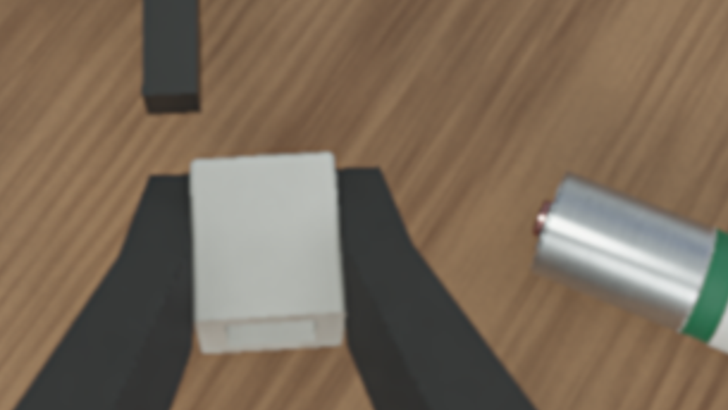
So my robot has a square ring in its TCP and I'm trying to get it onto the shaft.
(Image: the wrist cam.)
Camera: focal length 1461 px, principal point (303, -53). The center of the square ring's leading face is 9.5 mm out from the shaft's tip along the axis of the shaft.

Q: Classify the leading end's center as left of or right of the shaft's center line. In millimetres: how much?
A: Right, 12 mm

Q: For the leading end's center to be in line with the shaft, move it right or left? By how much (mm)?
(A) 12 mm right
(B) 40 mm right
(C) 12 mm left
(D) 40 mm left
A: C

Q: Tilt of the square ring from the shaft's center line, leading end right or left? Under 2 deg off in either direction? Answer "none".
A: none

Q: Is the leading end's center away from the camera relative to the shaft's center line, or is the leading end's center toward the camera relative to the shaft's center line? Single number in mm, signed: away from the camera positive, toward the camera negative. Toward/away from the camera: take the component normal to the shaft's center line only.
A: 3
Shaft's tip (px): (172, 104)
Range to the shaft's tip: 19.2 cm
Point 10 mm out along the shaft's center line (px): (172, 178)
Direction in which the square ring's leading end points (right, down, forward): [-0.06, -0.89, 0.46]
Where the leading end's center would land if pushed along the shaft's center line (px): (261, 110)
